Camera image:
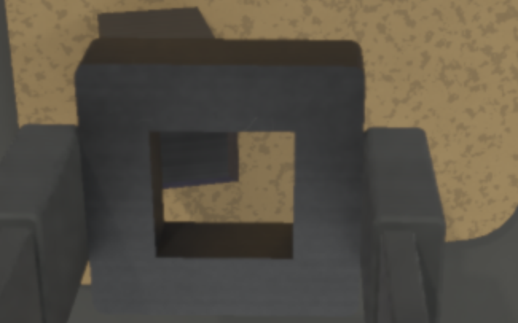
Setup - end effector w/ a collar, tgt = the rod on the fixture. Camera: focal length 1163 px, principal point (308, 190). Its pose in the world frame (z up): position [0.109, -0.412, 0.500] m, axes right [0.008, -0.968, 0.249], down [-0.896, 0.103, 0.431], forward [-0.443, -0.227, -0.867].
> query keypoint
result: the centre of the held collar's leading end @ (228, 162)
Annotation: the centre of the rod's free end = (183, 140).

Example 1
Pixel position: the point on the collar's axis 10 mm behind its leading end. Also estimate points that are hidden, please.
(223, 196)
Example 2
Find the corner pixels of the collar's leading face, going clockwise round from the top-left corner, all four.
(87, 36), (363, 39), (355, 277), (105, 275)
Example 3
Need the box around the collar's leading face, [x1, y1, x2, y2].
[87, 36, 363, 277]
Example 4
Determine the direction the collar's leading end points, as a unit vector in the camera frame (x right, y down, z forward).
[0.00, -0.44, 0.90]
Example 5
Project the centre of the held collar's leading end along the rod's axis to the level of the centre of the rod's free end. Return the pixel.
(209, 122)
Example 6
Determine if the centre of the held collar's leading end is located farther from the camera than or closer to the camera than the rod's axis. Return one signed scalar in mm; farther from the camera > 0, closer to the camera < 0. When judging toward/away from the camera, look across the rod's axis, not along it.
-1.1
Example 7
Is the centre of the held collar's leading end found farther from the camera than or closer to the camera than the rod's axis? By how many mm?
1.1 mm closer
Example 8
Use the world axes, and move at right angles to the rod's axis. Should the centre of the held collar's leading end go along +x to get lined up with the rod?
No
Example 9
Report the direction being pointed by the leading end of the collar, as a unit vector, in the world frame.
[-0.01, -0.25, -0.97]
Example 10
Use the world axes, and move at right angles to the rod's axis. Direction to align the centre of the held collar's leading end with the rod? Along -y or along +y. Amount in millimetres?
3.9 mm +y
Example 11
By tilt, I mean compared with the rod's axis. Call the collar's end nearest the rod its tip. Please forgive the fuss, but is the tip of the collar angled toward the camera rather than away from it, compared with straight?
No
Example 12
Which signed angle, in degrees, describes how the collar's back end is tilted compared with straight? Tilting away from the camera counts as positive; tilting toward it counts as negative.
-5.3°
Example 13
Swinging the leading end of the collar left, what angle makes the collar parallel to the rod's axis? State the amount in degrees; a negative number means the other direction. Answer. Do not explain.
13.6
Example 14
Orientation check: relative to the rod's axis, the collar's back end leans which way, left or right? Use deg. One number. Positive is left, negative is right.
13.6
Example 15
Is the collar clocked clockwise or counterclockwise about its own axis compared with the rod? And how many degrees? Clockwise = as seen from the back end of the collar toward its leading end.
0.1 degrees clockwise
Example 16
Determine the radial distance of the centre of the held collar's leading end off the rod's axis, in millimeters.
4.6
